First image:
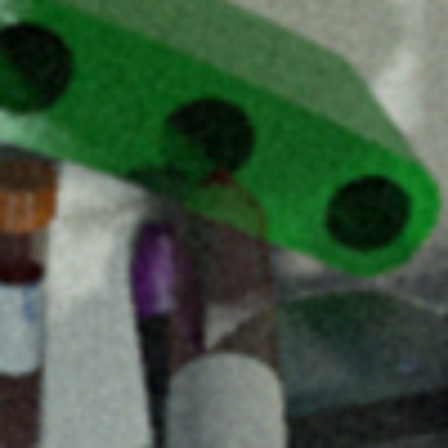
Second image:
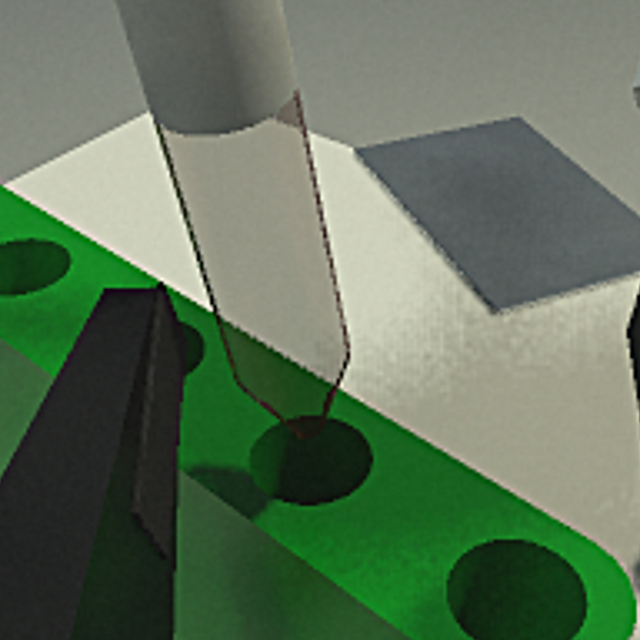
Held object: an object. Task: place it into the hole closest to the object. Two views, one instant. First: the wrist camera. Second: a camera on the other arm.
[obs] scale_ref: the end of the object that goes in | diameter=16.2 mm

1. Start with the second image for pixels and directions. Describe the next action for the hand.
Tilt the object's back end 8.6 degrees to the right and 5.6 degrees away from the viewer, pivoting on its tip. Shift the object 3.4 mm away from the viewer. Then slide it straight in.
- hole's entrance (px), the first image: (207, 141)
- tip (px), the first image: (218, 177)
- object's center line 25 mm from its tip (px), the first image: (220, 260)
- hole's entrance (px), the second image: (310, 458)
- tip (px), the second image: (309, 427)
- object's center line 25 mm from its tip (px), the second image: (276, 301)
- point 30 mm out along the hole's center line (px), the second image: (306, 299)
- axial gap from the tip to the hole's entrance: 9.6 mm
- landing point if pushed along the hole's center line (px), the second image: (310, 474)
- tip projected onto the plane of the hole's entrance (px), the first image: (211, 156)
